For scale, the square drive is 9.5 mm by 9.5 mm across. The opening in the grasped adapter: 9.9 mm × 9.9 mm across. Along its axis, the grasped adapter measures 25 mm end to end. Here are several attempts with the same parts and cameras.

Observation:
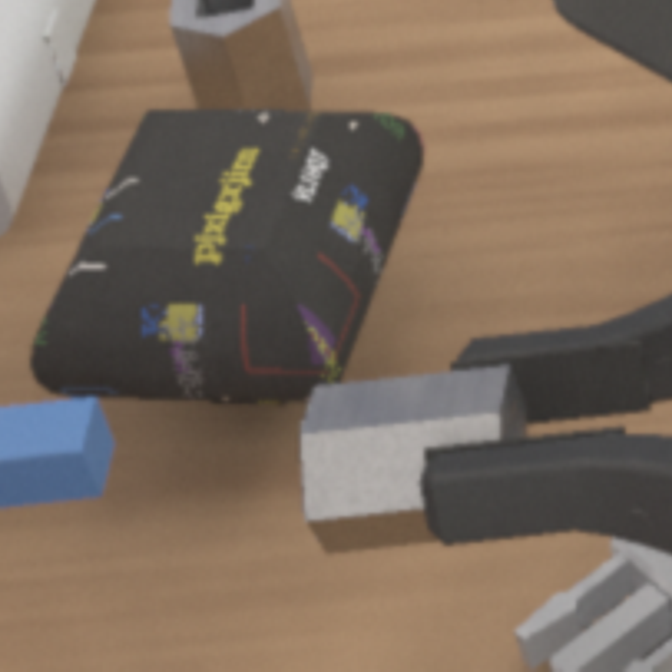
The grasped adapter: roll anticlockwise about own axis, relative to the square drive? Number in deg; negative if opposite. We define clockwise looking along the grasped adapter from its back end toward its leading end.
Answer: -14
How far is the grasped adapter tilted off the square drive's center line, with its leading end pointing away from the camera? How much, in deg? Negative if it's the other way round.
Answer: 0
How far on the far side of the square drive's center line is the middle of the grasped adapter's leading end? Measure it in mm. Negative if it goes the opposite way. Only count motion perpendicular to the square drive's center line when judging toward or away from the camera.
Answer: -8
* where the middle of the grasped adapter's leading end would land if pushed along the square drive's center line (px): (81, 496)

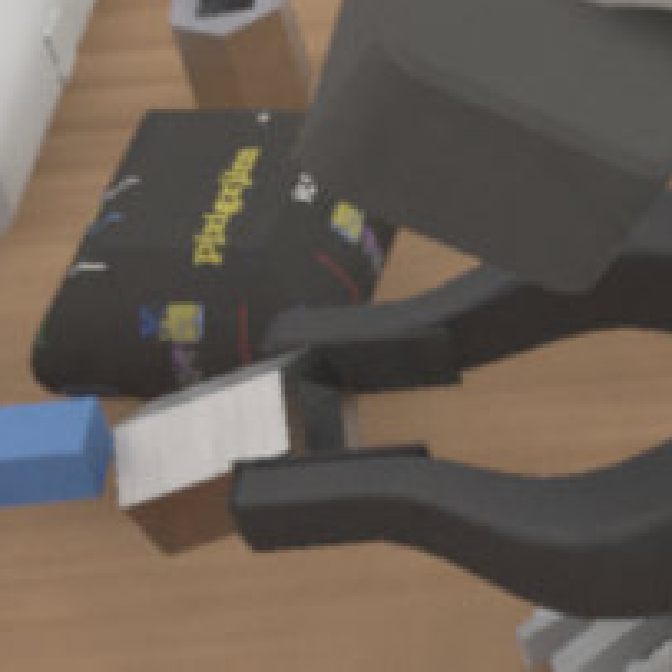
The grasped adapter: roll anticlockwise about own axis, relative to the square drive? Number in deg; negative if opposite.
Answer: 29
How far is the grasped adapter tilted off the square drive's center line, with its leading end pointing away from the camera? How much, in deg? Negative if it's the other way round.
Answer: 16
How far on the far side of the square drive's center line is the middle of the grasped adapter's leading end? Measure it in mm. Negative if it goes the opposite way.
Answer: 6
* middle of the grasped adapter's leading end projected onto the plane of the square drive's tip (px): (113, 484)

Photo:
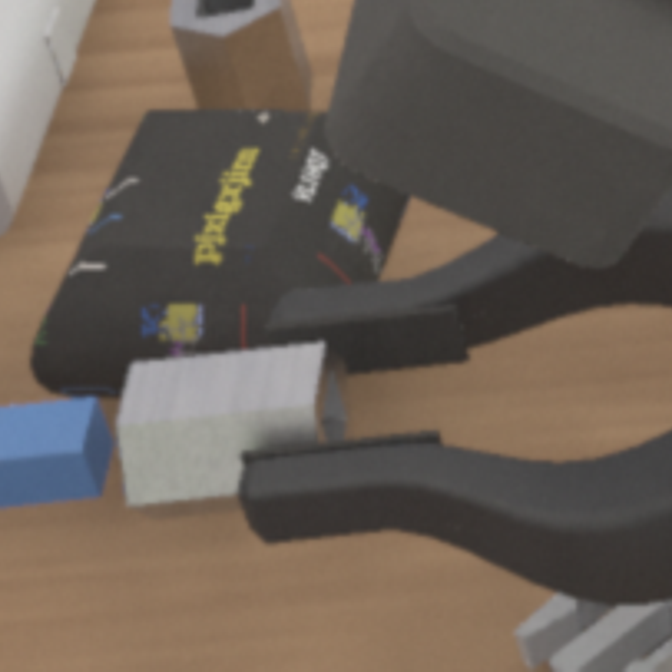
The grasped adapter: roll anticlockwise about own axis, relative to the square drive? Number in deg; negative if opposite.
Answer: 0
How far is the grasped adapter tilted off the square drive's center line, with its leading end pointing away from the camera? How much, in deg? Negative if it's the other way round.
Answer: 0
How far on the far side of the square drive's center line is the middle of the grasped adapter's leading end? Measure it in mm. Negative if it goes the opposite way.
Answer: 0
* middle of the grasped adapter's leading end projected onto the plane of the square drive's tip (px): (98, 446)

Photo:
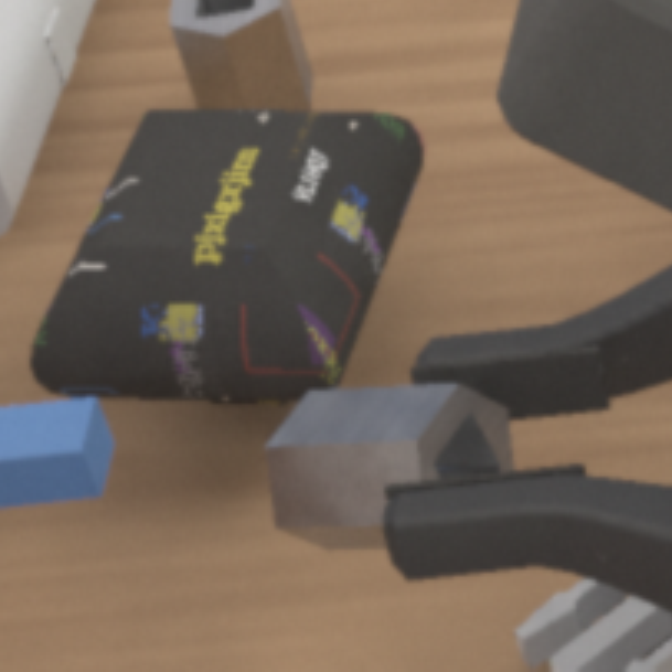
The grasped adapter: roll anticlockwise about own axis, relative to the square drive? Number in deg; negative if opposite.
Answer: -8
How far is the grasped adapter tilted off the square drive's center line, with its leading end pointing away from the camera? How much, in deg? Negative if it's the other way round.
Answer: 28
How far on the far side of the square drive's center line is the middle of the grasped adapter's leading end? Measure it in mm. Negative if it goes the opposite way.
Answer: 6
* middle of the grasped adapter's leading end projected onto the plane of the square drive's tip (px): (115, 493)

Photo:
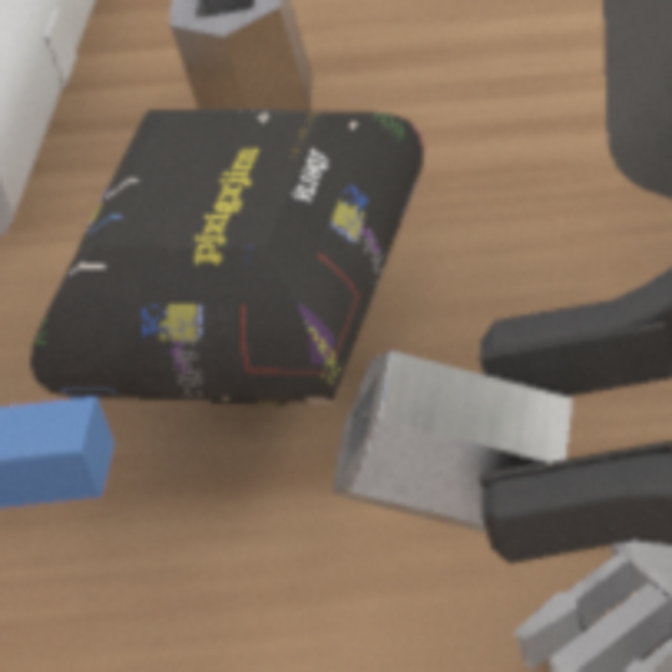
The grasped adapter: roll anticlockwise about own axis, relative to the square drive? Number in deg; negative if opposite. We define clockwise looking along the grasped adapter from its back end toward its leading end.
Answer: 6
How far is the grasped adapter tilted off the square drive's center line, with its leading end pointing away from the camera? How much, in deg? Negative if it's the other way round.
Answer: -25
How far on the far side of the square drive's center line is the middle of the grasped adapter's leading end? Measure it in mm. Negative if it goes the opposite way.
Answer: -1
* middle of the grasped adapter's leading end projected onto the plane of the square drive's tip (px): (94, 452)

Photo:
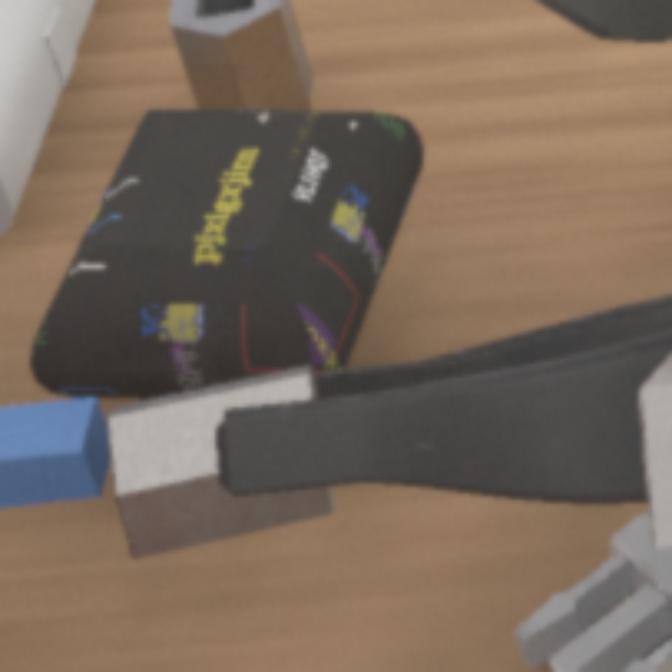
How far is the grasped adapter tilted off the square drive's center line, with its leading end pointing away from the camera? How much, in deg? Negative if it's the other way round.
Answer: -11
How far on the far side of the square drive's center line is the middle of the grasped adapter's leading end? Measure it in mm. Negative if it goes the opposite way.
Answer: -3
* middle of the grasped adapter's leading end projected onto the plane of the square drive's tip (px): (91, 486)
